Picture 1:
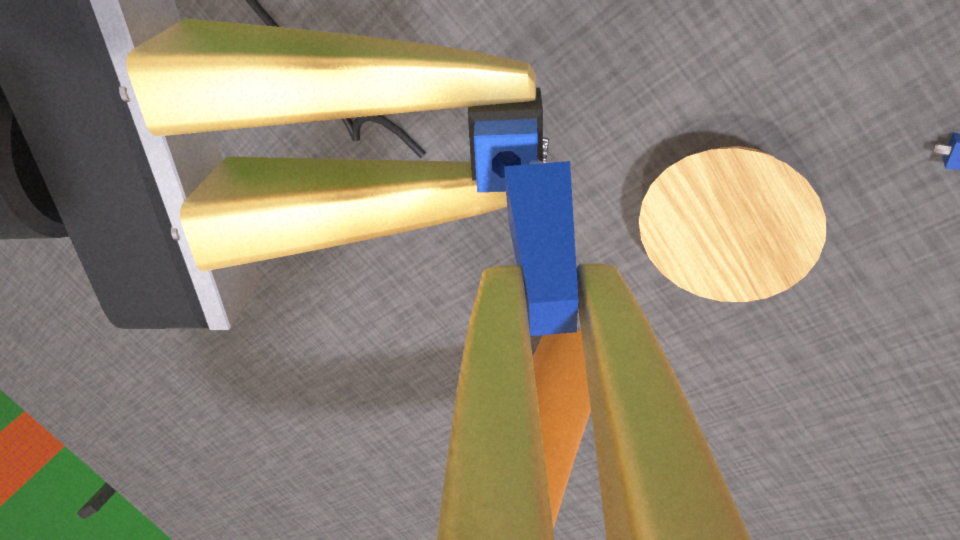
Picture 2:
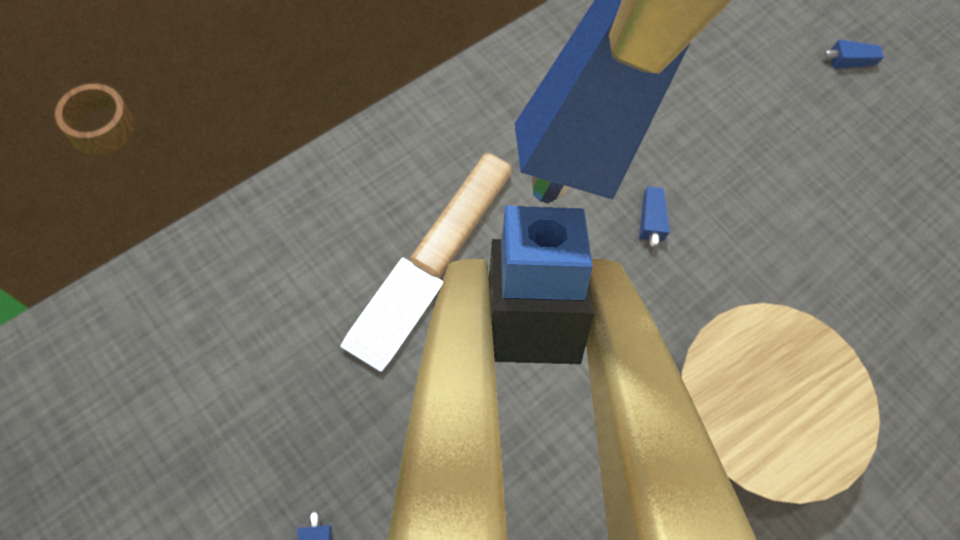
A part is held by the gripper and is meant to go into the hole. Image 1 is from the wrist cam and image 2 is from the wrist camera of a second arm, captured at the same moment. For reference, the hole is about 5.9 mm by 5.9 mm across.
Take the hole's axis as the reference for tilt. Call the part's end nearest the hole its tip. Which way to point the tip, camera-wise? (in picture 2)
Away from the camera.
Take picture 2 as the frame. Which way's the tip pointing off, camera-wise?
Toward the camera.
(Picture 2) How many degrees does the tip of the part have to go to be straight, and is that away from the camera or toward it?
6°, away from the camera
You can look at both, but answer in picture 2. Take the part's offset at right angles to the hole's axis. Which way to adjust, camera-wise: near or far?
Near.
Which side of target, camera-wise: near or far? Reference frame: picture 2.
Far.
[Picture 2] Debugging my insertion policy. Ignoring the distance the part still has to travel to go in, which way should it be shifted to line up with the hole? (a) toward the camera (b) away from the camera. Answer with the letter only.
a
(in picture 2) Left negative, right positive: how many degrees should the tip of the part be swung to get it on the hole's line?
18°
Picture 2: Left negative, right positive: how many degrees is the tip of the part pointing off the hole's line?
-18°
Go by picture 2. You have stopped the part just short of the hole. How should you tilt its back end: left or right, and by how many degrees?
Left, 18°
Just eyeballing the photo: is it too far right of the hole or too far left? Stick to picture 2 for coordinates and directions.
It's too far left.
